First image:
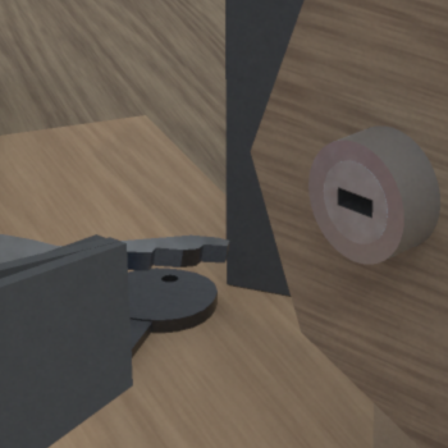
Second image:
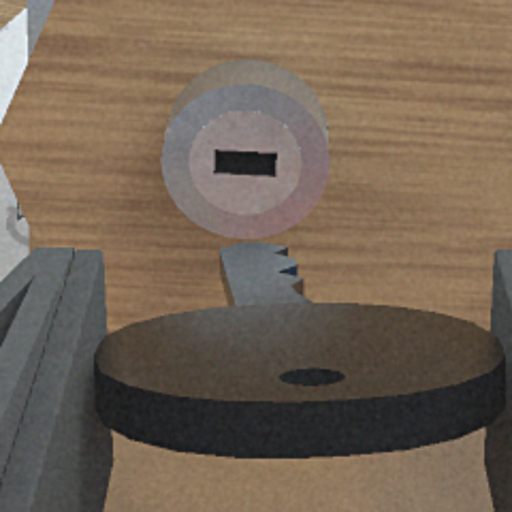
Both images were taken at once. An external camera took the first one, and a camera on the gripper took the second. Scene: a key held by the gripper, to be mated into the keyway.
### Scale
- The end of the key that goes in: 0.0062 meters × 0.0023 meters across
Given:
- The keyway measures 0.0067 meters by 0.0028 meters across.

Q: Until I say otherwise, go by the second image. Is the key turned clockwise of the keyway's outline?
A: No.
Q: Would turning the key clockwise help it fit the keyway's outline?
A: Yes.
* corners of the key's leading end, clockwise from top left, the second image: (241,242), (261,242), (262,266), (241,267)
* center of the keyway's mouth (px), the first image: (355,202)
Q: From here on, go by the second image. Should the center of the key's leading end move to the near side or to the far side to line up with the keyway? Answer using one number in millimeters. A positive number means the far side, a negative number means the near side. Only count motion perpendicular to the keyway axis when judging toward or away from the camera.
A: 2
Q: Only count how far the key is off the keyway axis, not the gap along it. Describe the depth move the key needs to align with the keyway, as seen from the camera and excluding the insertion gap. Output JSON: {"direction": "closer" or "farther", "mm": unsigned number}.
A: {"direction": "farther", "mm": 2}
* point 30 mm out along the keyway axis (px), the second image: (234,291)
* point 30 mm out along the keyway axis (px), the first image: (199,267)
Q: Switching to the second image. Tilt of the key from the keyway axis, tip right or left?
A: left
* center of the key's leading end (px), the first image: (222,247)
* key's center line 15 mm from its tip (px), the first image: (145,254)
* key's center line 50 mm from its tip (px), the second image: (312,404)
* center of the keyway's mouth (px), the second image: (245,163)
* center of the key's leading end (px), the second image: (251,254)
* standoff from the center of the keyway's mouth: 27 mm
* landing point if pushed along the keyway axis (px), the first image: (362,189)
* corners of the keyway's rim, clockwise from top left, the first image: (337,186), (373,200), (372,218), (337,204)
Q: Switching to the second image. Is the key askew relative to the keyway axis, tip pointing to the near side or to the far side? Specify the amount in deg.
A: far side, 16°
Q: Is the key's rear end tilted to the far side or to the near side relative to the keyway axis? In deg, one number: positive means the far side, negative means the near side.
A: -16
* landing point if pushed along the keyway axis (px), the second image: (259,143)
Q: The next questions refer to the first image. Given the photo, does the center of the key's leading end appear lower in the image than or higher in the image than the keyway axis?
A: higher
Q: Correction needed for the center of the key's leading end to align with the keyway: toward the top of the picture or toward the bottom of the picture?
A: down
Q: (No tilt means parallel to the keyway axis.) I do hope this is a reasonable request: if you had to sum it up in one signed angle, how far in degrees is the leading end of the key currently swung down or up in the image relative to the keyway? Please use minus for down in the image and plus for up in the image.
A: -11°
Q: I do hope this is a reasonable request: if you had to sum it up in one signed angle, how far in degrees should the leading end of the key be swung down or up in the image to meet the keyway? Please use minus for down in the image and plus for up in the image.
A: +11°
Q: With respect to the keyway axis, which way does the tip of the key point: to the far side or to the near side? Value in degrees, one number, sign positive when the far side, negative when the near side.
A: 13
